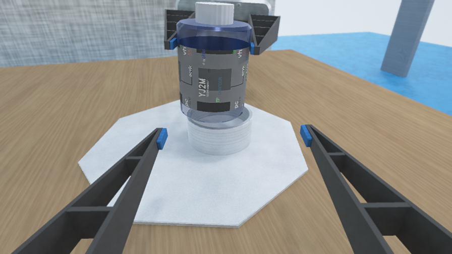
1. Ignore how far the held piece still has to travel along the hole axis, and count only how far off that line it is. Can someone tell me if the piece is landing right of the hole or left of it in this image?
It's landing left of it.

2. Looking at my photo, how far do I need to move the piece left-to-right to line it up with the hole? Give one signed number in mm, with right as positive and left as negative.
+6.5 mm

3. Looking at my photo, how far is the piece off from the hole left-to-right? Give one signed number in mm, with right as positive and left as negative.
-6.5 mm

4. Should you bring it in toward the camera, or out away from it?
Out away from it

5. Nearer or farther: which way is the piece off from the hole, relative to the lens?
Nearer

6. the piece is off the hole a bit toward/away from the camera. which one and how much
toward, 16.7 mm

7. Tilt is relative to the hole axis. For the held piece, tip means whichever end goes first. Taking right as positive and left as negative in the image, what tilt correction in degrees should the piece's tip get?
3°
